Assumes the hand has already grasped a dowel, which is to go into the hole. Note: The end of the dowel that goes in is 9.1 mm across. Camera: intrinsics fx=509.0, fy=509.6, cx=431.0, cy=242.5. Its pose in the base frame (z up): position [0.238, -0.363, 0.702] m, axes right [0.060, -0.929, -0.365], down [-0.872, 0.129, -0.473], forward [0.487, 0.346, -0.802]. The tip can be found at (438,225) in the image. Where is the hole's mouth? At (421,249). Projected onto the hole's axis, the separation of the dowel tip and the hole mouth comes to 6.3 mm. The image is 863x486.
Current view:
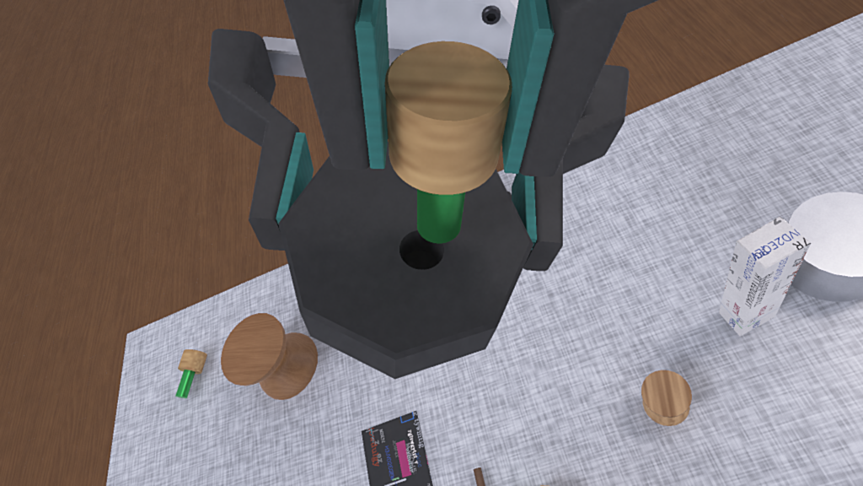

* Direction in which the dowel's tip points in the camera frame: [-0.03, 0.55, 0.83]

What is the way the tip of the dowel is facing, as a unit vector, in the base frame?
[-0.08, 0.39, -0.92]
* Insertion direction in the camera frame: [-0.07, 0.48, 0.87]

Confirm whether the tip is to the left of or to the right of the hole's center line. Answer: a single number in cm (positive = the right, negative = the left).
0.3

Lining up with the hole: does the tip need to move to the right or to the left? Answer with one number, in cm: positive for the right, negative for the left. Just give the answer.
-0.3
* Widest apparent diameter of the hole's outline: 45 px
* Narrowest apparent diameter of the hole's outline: 39 px

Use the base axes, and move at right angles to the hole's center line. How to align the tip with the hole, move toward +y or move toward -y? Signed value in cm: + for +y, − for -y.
0.3

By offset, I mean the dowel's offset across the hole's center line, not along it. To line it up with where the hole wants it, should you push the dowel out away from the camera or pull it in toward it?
Pull in

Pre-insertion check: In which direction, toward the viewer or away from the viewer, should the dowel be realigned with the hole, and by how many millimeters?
Toward the viewer, 3 mm
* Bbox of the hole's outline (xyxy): [399, 230, 444, 269]

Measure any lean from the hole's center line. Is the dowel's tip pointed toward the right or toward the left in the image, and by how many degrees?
Toward the right, 3°

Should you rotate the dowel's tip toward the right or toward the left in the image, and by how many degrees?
Toward the left, 3°

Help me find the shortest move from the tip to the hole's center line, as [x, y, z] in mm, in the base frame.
[-2.7, 2.8, 1.3]
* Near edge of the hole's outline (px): (418,269)
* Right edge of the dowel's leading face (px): (460,227)

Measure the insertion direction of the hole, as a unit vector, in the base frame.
[0.00, 0.43, -0.90]

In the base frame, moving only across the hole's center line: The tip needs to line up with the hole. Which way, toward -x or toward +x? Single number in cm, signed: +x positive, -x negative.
-0.3

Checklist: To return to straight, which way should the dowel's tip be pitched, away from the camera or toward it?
The tip should be pitched 4° away from the camera.
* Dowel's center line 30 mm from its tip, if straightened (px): (454,126)
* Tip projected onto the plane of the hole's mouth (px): (436,239)
